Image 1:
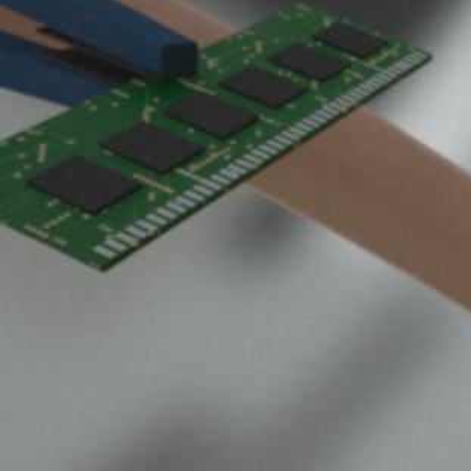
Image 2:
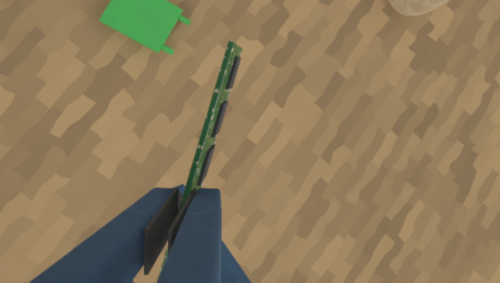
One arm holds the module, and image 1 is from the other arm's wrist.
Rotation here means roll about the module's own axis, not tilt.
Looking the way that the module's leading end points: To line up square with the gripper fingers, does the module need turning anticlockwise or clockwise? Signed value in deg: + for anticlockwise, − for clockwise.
15.6
